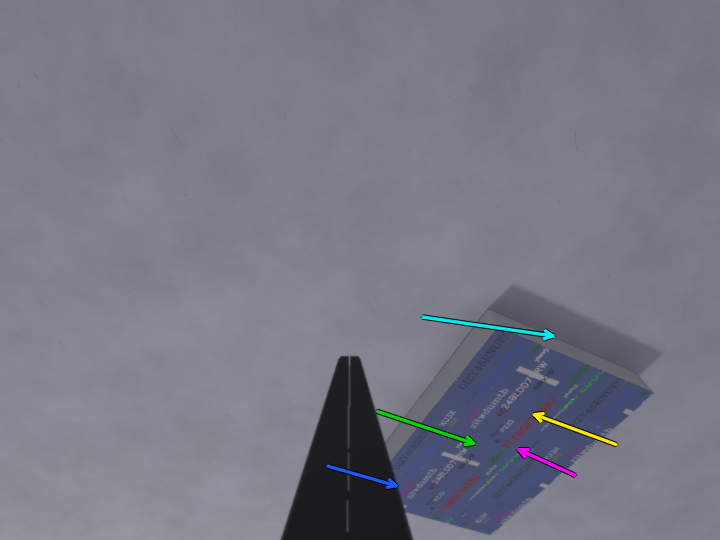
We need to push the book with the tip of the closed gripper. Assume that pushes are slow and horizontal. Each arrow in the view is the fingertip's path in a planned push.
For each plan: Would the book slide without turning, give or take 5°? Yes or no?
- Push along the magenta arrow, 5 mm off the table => Yes
